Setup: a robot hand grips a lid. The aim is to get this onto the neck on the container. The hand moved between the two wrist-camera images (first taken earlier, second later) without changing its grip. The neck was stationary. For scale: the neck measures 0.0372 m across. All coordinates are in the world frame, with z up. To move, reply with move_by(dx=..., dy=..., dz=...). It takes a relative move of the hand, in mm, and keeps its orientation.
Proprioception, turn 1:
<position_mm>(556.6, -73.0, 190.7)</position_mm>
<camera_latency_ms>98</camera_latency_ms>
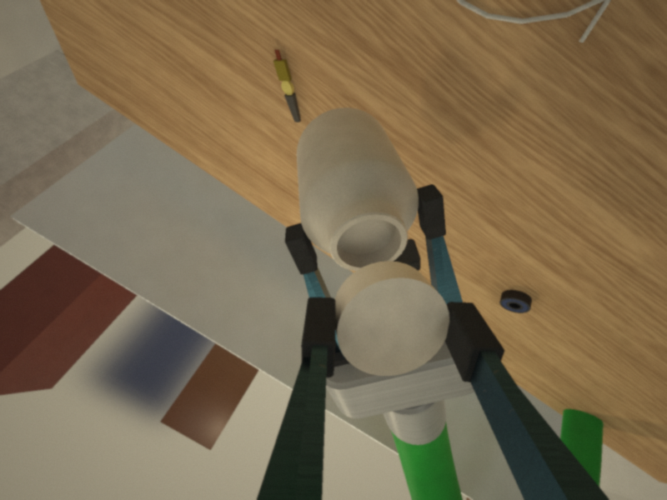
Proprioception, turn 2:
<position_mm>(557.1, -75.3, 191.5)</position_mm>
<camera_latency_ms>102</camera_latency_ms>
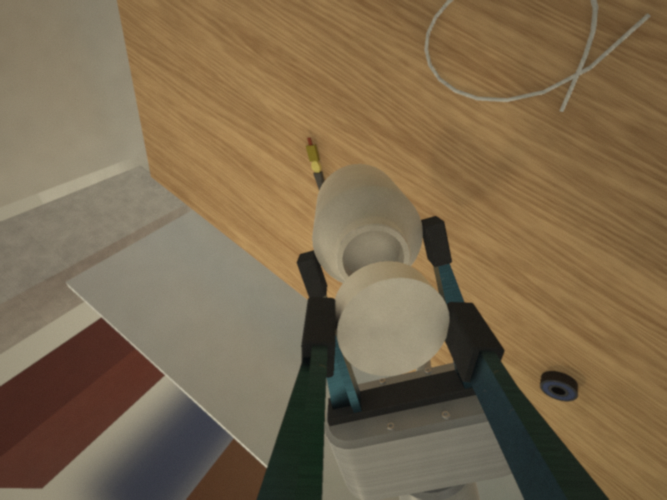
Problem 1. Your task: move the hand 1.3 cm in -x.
move_by(dx=-13.0, dy=0.0, dz=0.0)
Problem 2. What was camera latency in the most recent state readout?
102 ms
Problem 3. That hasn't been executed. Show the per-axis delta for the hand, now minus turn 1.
(0.5, -2.3, 0.8)
